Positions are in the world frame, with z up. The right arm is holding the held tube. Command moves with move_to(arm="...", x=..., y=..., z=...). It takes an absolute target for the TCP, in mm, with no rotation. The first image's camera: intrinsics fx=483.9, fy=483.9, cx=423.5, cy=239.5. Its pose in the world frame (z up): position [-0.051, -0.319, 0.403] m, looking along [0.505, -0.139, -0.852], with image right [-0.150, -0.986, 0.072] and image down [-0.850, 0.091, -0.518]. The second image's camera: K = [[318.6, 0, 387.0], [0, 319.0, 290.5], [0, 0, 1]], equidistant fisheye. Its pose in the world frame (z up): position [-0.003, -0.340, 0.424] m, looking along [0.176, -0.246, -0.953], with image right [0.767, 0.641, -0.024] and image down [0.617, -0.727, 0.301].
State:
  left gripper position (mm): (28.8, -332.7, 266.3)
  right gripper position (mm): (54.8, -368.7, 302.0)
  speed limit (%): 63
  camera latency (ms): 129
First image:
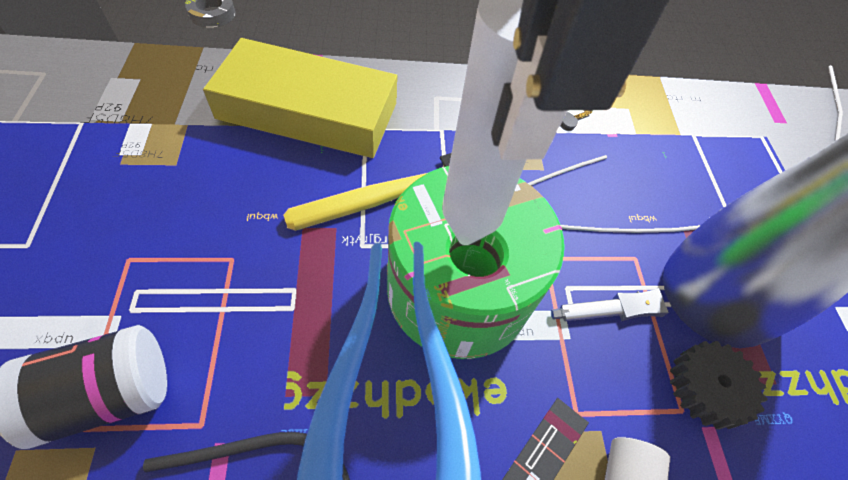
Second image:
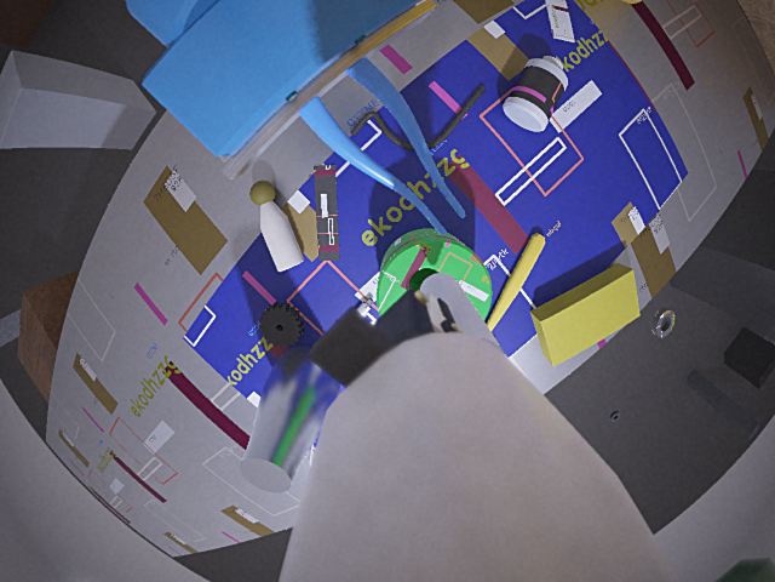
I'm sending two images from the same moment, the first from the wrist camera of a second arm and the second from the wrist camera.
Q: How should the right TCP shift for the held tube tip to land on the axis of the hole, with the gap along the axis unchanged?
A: move_to(arm="right", x=55.2, y=-376.3, z=302.0)

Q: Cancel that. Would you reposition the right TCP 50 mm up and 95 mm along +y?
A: move_to(arm="right", x=54.8, y=-273.7, z=352.0)
